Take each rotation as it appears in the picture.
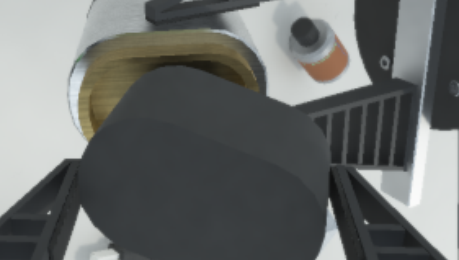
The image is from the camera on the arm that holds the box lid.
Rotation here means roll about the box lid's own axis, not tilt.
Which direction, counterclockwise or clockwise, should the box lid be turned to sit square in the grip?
Counterclockwise
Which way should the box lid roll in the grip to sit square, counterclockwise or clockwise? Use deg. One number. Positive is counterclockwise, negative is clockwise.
17.2
